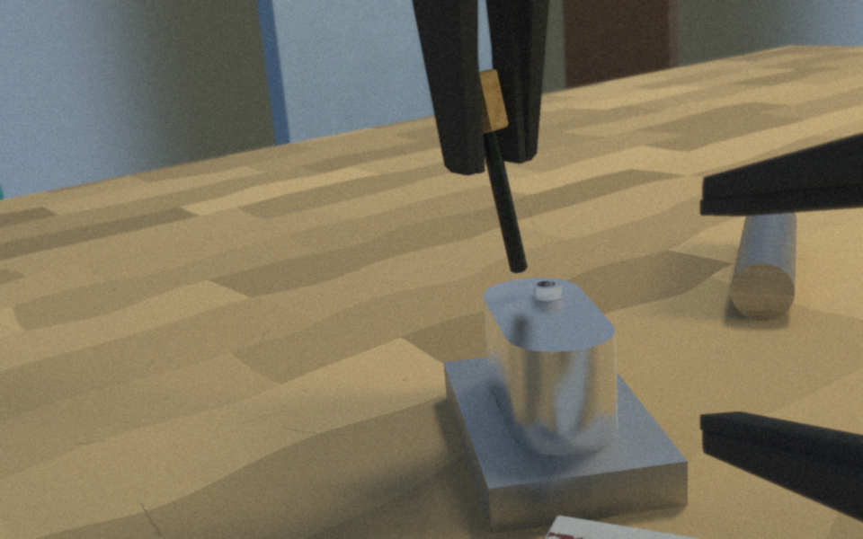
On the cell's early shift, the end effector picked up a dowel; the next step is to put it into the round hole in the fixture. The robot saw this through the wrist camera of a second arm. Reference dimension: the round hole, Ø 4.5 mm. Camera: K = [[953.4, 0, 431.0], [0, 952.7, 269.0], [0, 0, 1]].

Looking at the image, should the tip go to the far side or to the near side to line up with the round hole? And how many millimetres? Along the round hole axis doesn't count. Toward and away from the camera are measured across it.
near side, 1.7 mm
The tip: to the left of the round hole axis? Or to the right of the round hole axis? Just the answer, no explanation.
left
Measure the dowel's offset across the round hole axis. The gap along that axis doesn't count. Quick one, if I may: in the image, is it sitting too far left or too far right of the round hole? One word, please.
left
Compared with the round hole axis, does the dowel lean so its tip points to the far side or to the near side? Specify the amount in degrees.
near side, 4°
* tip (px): (519, 271)
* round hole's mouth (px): (545, 283)
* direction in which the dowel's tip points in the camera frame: [0.23, 0.95, 0.21]
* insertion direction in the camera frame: [0.08, 0.95, 0.30]
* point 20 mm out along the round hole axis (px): (541, 202)
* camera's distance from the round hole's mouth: 22.9 cm
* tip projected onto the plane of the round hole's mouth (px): (520, 283)
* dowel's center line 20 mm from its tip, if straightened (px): (514, 190)
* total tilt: 10°
